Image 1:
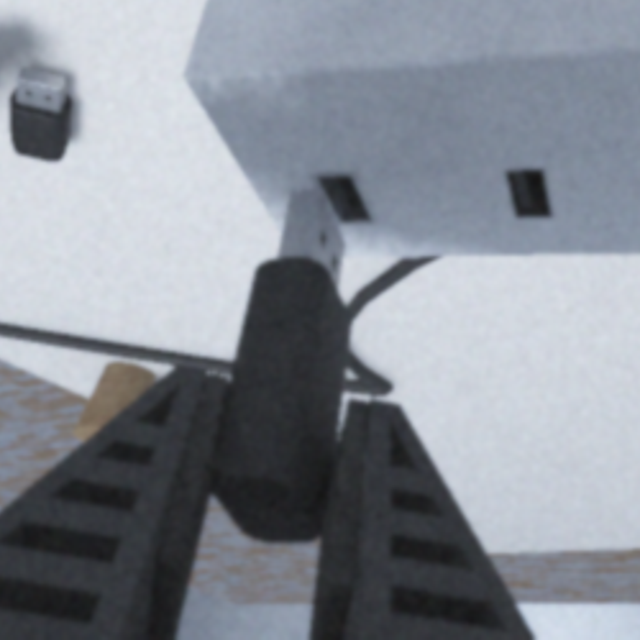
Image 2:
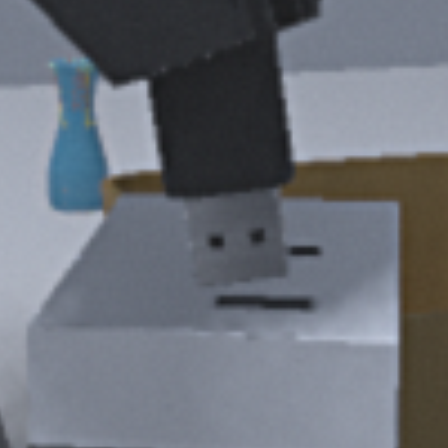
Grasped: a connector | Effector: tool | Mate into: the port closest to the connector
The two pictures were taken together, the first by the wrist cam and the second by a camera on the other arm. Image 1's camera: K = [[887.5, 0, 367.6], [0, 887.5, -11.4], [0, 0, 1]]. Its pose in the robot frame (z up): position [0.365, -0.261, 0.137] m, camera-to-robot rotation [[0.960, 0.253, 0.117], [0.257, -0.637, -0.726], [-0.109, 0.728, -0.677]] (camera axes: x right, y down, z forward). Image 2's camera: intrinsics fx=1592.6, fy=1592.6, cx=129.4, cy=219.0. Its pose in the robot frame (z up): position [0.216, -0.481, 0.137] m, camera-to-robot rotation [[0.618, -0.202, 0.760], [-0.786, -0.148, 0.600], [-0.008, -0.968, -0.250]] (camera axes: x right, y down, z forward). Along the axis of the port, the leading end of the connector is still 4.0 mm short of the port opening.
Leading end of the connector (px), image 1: [318, 217]
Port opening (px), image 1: [345, 199]
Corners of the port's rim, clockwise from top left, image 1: [316, 176], [351, 175], [373, 221], [340, 222]
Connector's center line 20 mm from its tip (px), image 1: [294, 354]
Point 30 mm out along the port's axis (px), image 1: [313, 426]
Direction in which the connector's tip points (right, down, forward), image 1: [0.10, -0.61, 0.79]
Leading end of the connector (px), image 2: [244, 278]
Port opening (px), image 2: [263, 302]
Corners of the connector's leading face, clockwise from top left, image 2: [200, 280], [291, 268], [289, 276], [197, 288]
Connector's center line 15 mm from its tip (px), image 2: [227, 165]
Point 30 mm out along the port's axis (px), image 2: [266, 76]
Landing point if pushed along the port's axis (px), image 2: [244, 307]
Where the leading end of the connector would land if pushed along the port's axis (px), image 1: [323, 191]
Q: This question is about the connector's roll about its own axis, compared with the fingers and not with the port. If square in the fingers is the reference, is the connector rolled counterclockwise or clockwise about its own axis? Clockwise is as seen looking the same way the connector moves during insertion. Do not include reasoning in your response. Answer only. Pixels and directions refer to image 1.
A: Counterclockwise
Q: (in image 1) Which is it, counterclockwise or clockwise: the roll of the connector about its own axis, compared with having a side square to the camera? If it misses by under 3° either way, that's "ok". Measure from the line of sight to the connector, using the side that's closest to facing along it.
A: Counterclockwise
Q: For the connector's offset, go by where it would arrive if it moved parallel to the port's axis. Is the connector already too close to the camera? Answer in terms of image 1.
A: Yes
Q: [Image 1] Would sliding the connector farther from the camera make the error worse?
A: No
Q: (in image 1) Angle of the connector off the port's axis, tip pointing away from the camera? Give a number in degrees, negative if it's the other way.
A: 10
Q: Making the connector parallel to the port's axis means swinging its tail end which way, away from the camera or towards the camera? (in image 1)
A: Away
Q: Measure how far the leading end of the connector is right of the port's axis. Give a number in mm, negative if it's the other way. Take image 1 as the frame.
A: -3
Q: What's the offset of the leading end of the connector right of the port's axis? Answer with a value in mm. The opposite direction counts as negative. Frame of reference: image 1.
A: -3
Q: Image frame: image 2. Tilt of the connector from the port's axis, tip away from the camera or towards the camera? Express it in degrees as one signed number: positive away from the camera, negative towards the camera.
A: -3
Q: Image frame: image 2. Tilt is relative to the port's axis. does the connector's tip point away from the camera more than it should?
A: no
